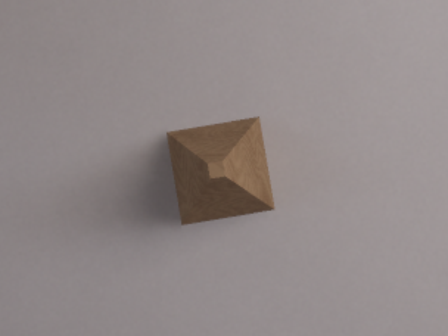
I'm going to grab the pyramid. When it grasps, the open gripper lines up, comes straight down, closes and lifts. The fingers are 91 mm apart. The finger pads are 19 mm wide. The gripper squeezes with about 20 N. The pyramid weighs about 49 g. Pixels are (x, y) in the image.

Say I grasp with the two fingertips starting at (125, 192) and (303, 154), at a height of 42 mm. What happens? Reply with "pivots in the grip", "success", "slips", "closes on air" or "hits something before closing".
success
